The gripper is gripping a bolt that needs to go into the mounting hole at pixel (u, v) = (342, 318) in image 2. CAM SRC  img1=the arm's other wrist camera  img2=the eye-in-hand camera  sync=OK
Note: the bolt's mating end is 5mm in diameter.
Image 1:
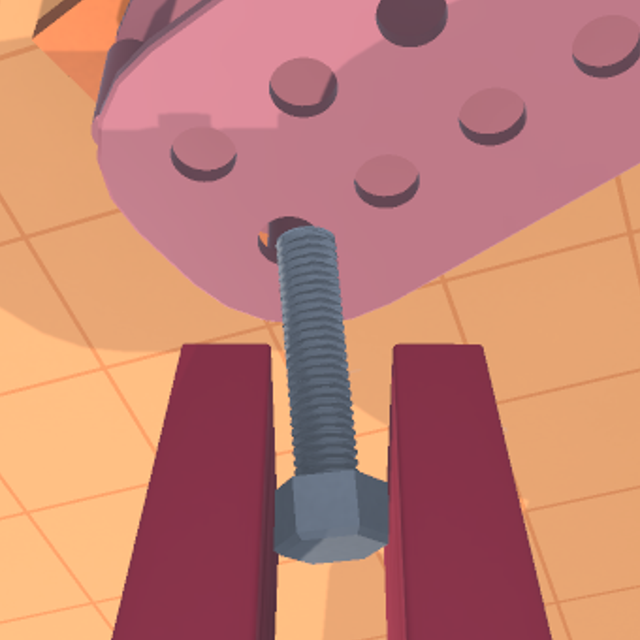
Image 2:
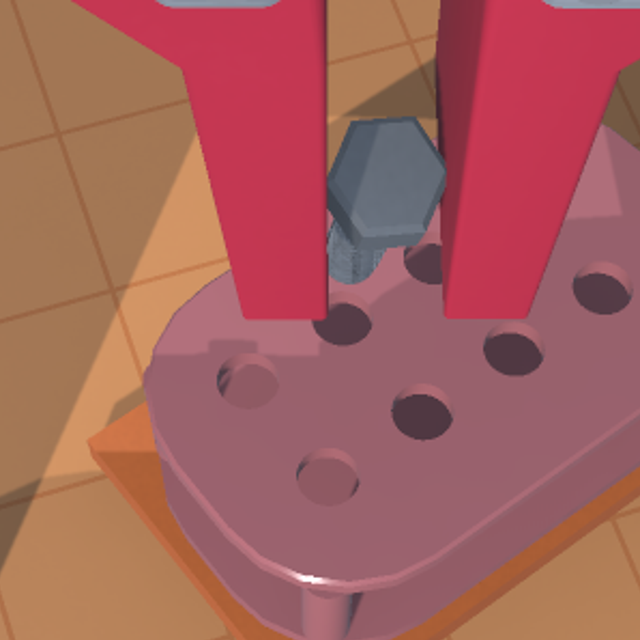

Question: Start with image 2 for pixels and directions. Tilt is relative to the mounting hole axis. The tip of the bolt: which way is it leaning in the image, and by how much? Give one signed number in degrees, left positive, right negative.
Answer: 6°
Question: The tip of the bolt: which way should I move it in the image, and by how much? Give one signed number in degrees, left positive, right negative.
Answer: -6°
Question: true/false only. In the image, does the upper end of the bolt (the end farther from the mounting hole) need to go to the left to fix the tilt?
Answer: true
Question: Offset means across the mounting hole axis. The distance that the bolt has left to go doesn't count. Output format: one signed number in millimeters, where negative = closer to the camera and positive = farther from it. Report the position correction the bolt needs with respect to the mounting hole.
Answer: 4.4
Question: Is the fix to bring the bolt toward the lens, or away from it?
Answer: Away from the lens, 4.4 mm.
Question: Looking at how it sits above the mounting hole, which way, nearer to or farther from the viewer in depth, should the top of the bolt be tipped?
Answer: Away from the viewer
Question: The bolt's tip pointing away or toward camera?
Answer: away
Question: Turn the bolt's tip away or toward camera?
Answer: toward
